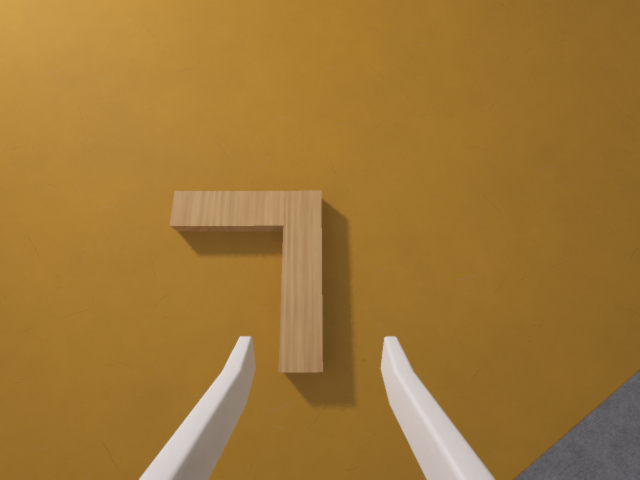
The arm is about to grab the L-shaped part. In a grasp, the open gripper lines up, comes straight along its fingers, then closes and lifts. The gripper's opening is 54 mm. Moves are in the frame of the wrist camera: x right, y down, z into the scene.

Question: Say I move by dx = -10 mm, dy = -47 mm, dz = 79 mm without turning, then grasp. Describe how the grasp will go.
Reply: It's held firmly, and lifts cleanly.

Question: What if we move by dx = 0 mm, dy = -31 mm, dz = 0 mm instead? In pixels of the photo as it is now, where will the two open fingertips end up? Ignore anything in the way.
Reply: (254, 278) and (382, 279)

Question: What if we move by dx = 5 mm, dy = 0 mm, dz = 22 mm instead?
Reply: (274, 336) and (382, 336)

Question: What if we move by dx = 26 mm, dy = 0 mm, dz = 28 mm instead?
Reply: (316, 332) and (420, 332)

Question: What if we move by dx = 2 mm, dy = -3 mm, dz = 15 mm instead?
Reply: (266, 335) and (380, 335)

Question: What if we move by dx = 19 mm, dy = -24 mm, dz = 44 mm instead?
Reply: (303, 281) and (397, 281)

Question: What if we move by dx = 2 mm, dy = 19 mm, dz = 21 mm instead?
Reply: (268, 375) and (377, 375)

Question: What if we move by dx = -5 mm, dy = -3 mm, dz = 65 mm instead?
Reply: (268, 309) and (352, 309)
